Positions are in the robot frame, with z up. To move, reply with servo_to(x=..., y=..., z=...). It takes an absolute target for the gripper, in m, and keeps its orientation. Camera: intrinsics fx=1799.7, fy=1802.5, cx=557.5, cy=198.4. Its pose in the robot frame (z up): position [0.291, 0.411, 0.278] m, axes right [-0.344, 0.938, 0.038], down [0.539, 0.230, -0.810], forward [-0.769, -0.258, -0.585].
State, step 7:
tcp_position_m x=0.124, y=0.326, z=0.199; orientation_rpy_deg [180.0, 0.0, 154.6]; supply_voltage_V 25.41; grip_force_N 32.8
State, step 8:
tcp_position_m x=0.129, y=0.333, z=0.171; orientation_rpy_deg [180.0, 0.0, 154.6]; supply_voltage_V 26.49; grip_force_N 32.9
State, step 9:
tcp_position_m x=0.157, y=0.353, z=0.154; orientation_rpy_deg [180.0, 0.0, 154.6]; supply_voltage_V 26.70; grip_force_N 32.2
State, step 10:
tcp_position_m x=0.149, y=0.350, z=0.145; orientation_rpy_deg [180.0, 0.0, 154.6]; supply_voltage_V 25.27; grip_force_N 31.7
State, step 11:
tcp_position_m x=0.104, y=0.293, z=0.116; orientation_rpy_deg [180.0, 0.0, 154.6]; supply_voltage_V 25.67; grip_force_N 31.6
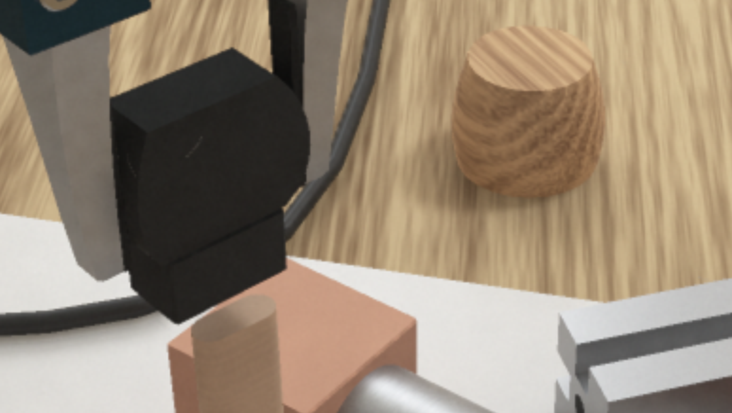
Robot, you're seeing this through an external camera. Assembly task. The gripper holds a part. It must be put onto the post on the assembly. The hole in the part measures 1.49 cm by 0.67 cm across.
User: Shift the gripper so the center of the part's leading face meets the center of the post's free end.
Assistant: servo_to(x=0.102, y=0.296, z=0.108)

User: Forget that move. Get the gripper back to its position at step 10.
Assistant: servo_to(x=0.149, y=0.350, z=0.145)

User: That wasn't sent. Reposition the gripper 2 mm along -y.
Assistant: servo_to(x=0.104, y=0.291, z=0.116)
